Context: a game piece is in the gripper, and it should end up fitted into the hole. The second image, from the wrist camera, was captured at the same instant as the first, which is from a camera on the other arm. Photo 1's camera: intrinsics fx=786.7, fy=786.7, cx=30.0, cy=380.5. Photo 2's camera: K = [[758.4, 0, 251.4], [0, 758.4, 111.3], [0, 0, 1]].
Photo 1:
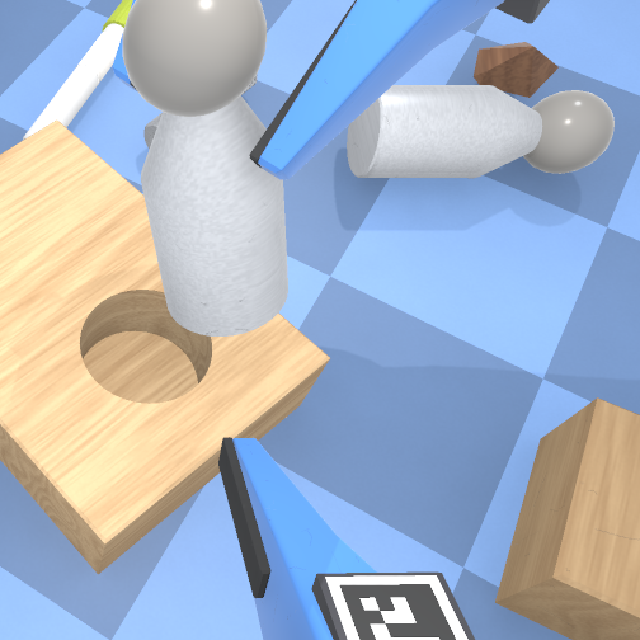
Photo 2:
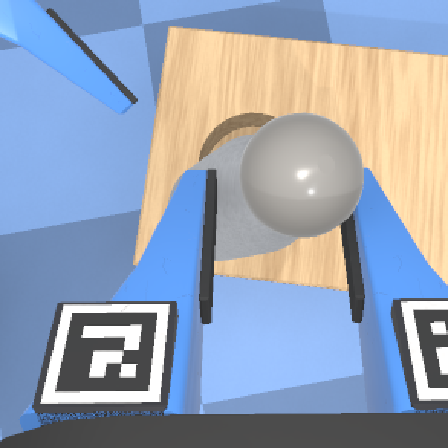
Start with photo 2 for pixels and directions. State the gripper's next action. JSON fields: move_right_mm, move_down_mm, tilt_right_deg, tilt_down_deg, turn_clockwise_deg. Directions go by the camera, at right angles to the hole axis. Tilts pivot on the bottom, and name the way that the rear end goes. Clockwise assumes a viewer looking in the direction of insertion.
{"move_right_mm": 8.6, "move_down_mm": -13.1, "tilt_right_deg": -20, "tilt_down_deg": 1, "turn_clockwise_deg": 0}
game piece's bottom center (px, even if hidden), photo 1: (226, 294)
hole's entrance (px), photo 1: (145, 344)
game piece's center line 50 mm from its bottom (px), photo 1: (197, 73)
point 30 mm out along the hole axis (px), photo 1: (163, 263)
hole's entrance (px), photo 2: (253, 166)
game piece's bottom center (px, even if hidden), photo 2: (216, 210)
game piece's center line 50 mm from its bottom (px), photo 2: (290, 179)
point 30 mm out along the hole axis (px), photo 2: (250, 146)
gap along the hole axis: 14.4 mm
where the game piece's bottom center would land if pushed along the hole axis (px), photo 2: (220, 215)
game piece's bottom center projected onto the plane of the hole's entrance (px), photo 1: (213, 330)
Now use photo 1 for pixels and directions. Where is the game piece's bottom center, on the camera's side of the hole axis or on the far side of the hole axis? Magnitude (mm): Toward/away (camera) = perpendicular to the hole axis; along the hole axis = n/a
far side, 8.1 mm
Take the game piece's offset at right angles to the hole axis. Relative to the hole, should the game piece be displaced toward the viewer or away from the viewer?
Toward the viewer
